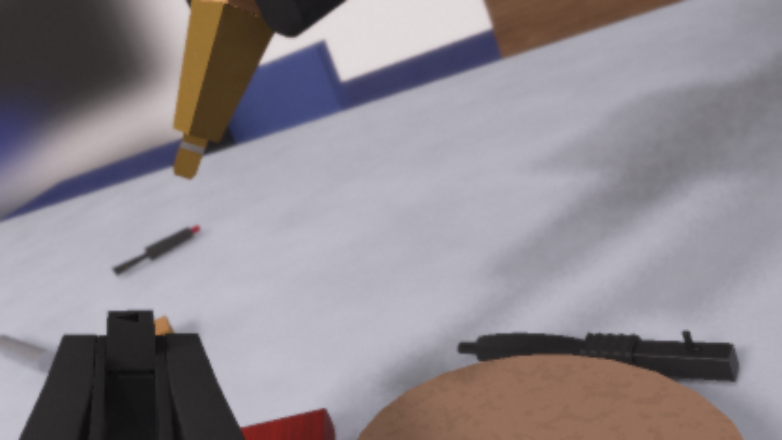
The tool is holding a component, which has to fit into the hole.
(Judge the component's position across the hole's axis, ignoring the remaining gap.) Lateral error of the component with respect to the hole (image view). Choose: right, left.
Right
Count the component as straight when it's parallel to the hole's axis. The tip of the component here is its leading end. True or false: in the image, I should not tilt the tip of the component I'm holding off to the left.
True
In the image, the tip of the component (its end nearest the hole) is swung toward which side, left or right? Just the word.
left
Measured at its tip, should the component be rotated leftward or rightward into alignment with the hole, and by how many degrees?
Rightward, 17°
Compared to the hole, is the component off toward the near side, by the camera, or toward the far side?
Toward the far side, 3 mm.
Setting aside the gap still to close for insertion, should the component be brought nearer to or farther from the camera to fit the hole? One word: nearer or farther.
nearer
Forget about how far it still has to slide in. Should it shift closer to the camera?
Yes
